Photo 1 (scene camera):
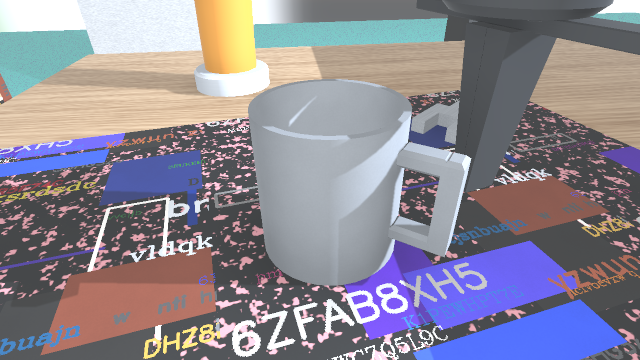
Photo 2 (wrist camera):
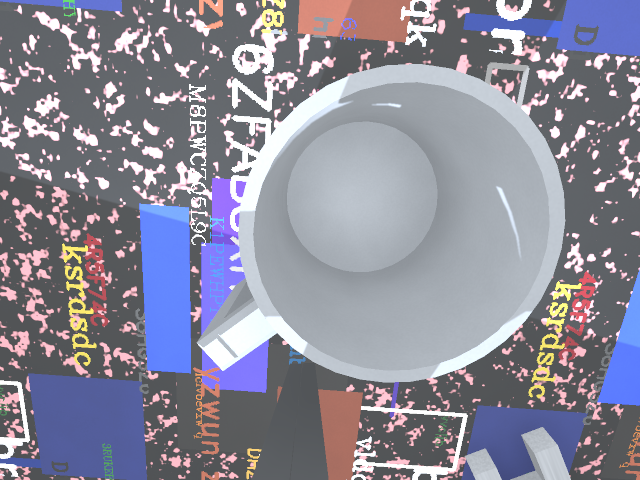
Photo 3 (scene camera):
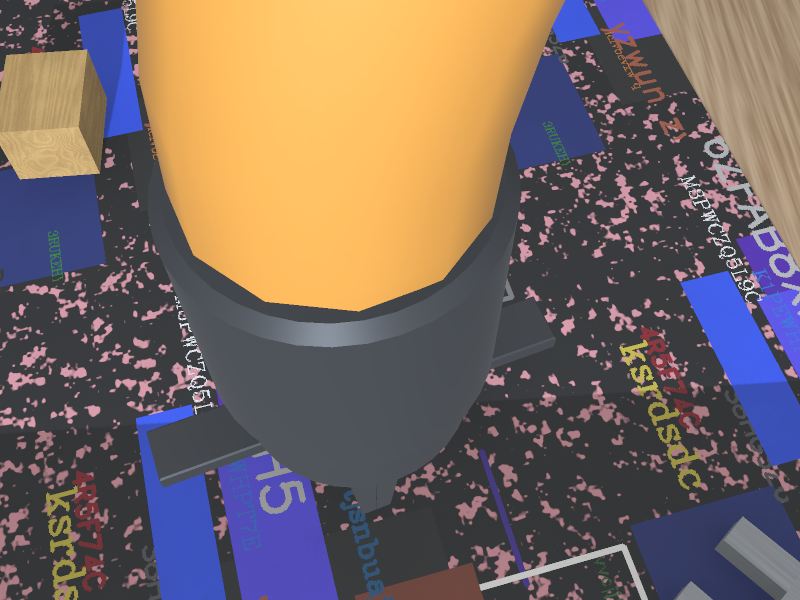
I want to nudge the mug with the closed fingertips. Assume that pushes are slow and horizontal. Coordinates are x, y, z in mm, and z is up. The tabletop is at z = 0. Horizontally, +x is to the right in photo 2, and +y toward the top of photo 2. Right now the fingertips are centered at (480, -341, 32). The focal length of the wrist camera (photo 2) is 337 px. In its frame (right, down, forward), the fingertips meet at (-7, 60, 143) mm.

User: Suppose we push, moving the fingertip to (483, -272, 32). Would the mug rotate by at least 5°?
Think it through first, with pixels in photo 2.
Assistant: The push goes from (303, 380) to (307, 220).
In photo 2, it goes mostly up.
The center of mass is at (358, 220).
The push's line passes left of the center of mass.
Pushing up, left of the center of mass, turns it clockwise.
Answer: Yes.
